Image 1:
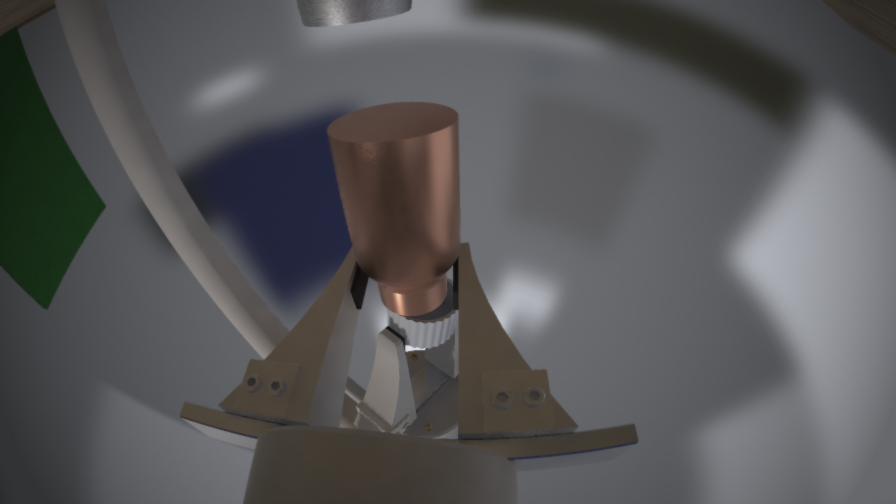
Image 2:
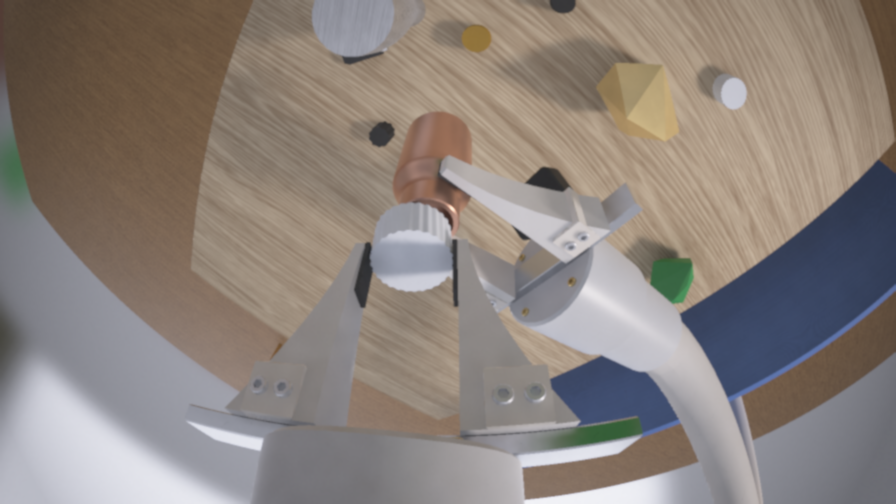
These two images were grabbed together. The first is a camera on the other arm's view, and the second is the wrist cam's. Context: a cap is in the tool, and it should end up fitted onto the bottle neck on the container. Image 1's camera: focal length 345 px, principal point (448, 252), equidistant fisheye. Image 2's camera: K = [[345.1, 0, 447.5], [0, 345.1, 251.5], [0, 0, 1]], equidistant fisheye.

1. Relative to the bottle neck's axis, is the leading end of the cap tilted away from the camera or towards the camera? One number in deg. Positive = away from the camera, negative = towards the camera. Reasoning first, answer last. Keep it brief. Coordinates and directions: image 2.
If it were straight, the cap would be seen about 46° from end-on
It's seen about 38° from end-on
Its tail end leans 46 - 38 = 8° towards the camera, so its leading end points away from the camera
Final answer: 8
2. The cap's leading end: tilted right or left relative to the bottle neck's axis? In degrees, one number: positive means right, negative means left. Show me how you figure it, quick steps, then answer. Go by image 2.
Leading end at (413, 234)
10 mm back along its center line: (412, 249)
If it were straight, that would be at (410, 251)
The difference has a component of 1.8 px right
At about 2.43 px/mm, that's 1.8 / 2.43 = 0.7 mm
Its tail end leans asin(0.7 / 10) = 4° that way, so its leading end points left
Final answer: -4
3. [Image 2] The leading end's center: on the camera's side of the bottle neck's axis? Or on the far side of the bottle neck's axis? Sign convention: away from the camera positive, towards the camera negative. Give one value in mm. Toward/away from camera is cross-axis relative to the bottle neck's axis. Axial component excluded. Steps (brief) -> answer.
Image 2: leading end at (413, 234), bottle neck at (427, 223)
Image 1: leading end at (424, 294), bottle neck at (413, 291)
Let g be the gap along the axis, d the offset away from image 2's camera, and s the offset to the right in image 2
s ≈ -5.5 mm
In image 2 it looks 5.6 mm out along the axis: 0.69 g + 0.72 d + 0.02 s = 5.6
In image 1 it looks 4.5 mm across the axis (right is positive): 0.81 d - 0.58 s = 4.5
Solving: g = 6.6 mm, d = 1.6 mm
Final answer: 1.6
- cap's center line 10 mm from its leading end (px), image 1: (422, 309)
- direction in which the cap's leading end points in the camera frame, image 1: [0.12, -0.77, -0.62]
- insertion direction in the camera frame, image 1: [-0.03, -0.77, -0.63]
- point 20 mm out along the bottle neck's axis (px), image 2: (423, 257)
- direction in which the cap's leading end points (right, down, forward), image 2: [-0.05, -0.65, 0.75]
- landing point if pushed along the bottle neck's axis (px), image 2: (414, 223)
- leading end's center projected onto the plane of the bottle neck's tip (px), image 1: (423, 283)
